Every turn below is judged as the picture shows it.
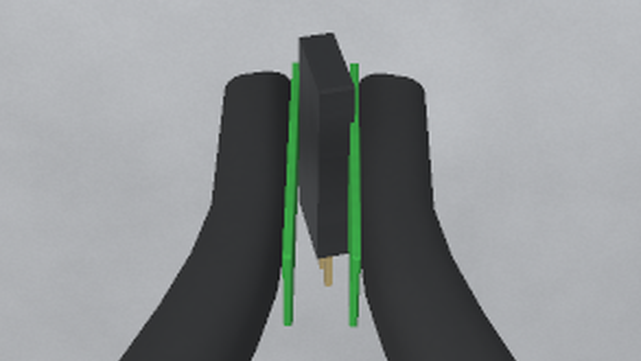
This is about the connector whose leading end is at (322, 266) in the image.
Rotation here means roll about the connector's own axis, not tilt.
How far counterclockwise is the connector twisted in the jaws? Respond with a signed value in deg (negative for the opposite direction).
14
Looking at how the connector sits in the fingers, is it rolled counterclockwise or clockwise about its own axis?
Counterclockwise
